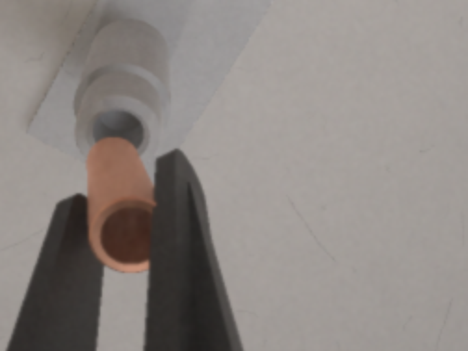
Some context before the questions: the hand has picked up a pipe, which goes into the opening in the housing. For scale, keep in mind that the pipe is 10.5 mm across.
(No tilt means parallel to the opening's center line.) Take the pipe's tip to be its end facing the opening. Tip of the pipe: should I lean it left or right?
Right.
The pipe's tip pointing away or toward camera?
away
